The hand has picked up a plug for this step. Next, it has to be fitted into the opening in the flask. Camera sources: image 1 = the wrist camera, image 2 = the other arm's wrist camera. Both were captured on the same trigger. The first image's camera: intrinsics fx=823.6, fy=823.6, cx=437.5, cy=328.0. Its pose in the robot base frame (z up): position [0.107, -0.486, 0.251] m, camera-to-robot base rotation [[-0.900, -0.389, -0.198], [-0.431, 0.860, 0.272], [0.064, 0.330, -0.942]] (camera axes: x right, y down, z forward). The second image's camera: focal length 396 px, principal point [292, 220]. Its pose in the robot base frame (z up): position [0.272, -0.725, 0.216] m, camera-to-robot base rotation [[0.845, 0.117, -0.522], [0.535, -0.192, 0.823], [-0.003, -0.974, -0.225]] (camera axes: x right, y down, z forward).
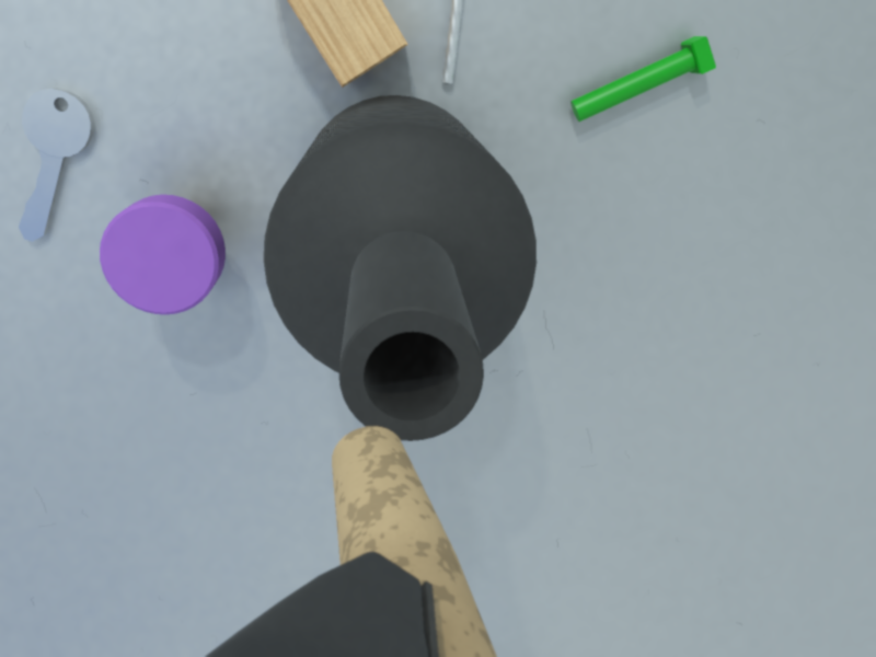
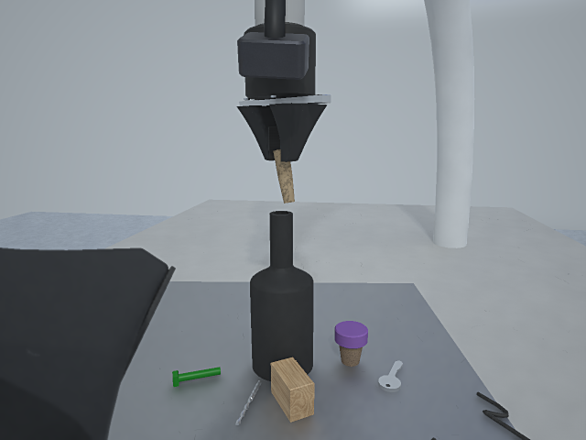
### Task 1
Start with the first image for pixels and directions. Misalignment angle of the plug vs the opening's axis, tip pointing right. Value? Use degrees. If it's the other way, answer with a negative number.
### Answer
-9.6
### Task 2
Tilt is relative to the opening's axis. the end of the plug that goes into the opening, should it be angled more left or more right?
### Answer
right
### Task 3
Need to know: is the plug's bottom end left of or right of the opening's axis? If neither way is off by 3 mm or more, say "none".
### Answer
Left
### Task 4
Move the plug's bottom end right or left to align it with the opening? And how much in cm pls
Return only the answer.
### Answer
0.61 cm right
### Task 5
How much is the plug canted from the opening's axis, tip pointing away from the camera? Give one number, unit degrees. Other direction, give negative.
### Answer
-6.7
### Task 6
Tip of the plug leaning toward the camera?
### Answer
Yes
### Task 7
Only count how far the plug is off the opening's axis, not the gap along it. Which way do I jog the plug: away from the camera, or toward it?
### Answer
toward
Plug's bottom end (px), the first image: [368, 457]
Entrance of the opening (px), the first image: [411, 376]
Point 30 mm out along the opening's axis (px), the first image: [421, 488]
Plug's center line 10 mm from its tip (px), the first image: [381, 503]
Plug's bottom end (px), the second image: [289, 202]
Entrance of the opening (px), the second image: [281, 212]
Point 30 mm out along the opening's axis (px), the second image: [280, 178]
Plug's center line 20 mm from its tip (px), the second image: [285, 179]
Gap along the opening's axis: 0.78 cm
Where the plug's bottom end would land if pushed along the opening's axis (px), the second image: [289, 211]
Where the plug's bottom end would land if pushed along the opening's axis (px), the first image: [369, 431]
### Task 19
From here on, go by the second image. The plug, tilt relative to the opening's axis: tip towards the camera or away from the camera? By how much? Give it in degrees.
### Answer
7.9° towards
